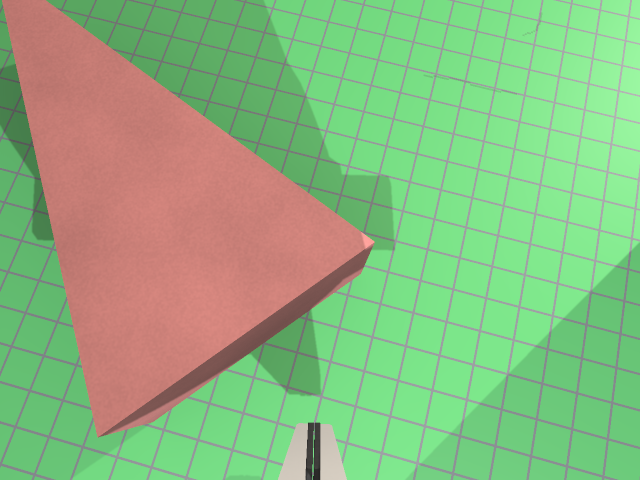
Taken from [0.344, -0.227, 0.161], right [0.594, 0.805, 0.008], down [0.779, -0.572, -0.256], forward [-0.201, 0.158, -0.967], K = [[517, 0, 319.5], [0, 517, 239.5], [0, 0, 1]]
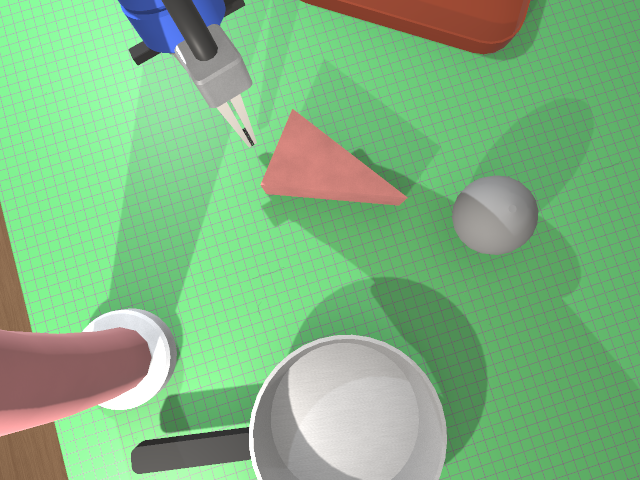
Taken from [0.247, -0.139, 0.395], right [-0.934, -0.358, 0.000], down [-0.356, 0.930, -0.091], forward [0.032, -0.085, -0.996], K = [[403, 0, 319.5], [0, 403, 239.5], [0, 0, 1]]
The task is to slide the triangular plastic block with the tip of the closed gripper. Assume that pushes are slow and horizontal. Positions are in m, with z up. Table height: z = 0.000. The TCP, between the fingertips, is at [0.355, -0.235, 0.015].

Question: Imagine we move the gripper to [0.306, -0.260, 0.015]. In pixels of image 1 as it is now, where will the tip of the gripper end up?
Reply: [140, 337]

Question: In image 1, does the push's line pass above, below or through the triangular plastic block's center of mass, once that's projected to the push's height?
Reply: Below it

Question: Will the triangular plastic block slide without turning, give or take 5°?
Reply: No.
